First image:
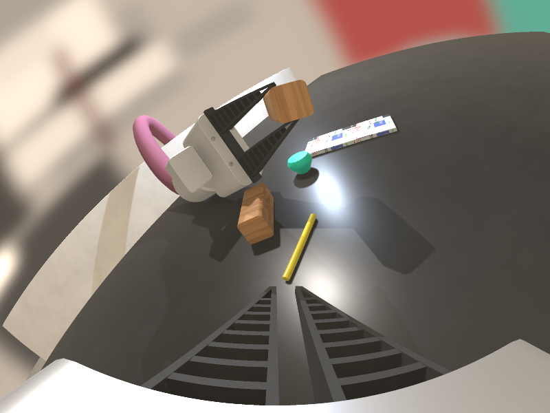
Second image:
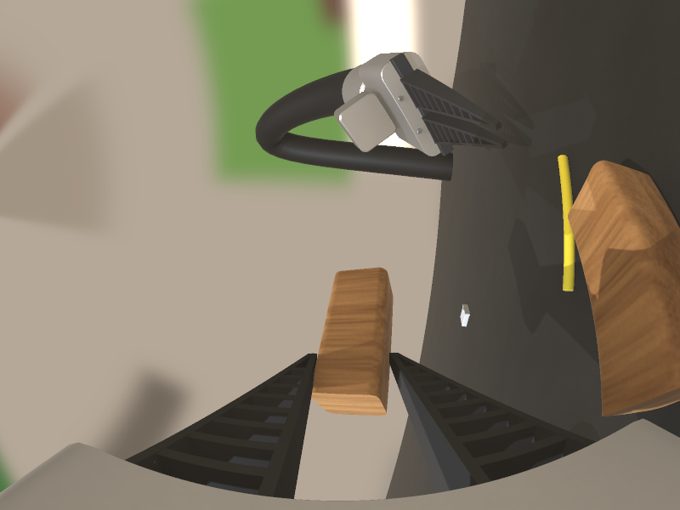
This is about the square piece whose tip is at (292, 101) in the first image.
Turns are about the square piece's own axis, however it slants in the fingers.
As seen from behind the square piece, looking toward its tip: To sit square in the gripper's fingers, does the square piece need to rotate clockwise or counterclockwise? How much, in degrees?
15.9° clockwise
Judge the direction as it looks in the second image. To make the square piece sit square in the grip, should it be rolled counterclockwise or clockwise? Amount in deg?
15.9° clockwise
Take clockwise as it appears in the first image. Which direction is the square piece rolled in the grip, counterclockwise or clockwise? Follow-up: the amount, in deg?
15.9° clockwise
